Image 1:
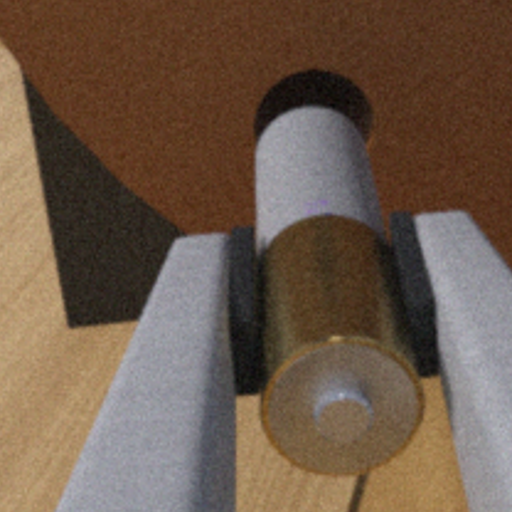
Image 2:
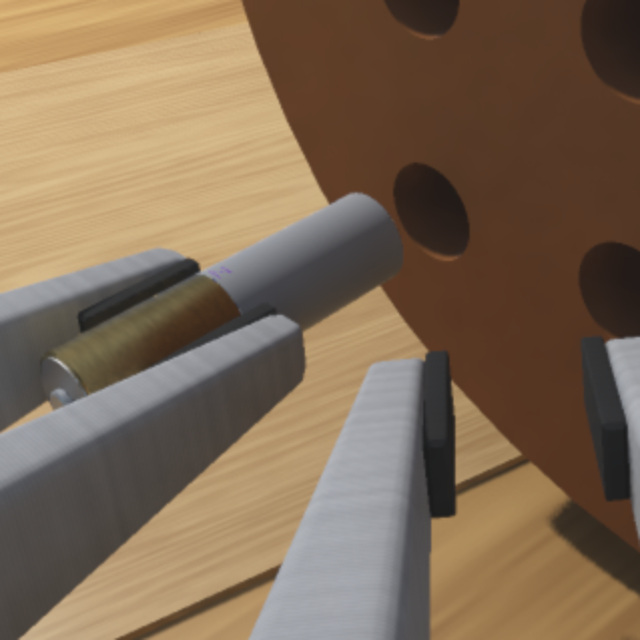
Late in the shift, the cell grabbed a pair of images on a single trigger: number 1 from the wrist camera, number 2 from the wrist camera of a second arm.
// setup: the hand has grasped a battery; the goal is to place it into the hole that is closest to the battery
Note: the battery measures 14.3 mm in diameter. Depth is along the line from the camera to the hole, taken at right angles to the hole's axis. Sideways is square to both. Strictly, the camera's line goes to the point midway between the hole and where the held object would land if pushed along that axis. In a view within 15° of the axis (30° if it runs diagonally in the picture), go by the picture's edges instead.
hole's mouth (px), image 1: (314, 126)
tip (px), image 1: (311, 157)
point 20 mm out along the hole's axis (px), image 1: (322, 192)
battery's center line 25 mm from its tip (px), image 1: (324, 258)
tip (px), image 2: (372, 235)
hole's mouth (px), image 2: (430, 212)
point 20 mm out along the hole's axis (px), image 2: (335, 265)
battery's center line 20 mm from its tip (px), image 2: (267, 294)
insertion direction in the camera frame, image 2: [0.65, -0.34, 0.68]
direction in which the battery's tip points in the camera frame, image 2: [0.64, -0.35, 0.68]
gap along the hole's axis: 0.0117 m
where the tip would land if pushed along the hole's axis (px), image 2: (426, 205)
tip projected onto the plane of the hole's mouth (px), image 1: (307, 121)
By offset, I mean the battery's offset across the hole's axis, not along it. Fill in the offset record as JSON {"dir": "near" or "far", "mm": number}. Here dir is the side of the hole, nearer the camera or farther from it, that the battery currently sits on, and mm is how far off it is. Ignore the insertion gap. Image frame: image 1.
{"dir": "near", "mm": 0.9}
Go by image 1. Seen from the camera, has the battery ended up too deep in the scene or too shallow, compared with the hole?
Too shallow
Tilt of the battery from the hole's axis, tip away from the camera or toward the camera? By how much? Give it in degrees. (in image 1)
1° toward
